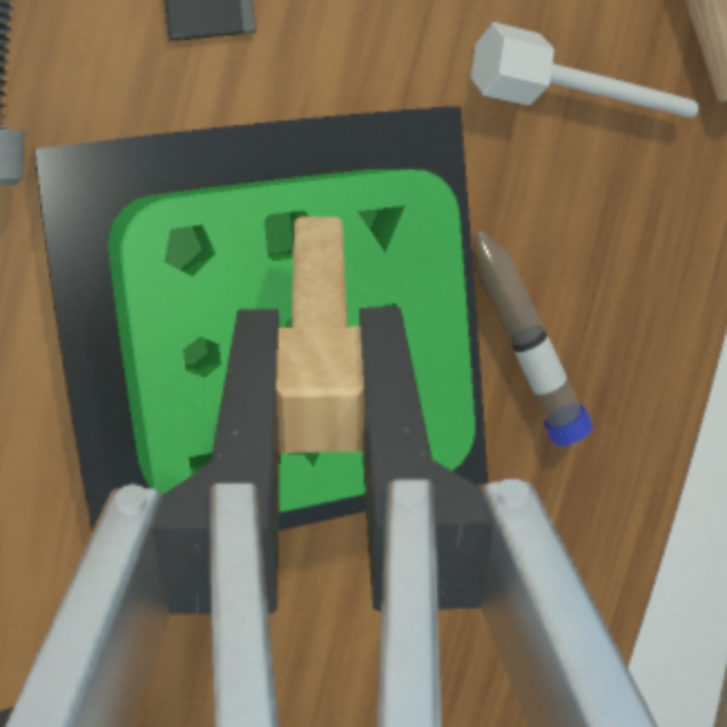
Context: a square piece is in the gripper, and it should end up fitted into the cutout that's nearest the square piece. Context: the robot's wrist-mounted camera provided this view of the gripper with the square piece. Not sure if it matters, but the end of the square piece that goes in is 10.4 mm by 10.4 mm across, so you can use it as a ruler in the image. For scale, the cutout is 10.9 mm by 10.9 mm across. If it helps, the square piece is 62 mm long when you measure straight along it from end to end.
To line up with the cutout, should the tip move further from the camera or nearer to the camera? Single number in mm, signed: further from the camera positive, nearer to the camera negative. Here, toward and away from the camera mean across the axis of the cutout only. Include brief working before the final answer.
Tip at x=318, y=238, cutout at x=288, y=235
Gap along the axis ≈ 12.3 mm
Pushed straight in, it lands at x=301, y=234
Its miss has a component of 12.9 px further from the camera
Scale that way ≈ 4.15 px/mm
Offset = 12.9 / 4.15 = 3.1 mm
Final answer: -3.1
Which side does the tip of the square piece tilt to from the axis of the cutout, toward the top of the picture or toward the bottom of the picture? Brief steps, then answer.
Tip at x=318, y=238
50 mm back along its center line: x=320, y=381
If it were straight, that would be at x=407, y=257
The difference has a component of 141.6 px toward the bottom of the picture
At about 5.64 px/mm, that's 141.6 / 5.64 = 25.1 mm
Its rear end leans asin(25.1 / 50) = 30° that way, so its tip points toward the top of the picture
Final answer: Up
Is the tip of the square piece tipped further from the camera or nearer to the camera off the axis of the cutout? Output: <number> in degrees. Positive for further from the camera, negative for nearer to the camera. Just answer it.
11
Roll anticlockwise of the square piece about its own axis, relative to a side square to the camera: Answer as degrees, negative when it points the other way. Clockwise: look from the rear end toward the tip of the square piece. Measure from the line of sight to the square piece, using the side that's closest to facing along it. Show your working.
Across its tip, its midline runs from x=294, y=238 to x=342, y=237
Square to the camera, that would run from x=294, y=238 to x=342, y=237
So it's rolled about 0°
Final answer: 0
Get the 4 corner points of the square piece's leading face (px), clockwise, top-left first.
x=294, y=217, x=342, y=217, x=342, y=257, x=295, y=258
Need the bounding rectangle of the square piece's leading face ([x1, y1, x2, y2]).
[294, 217, 342, 258]
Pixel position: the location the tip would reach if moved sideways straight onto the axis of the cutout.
x=304, y=239
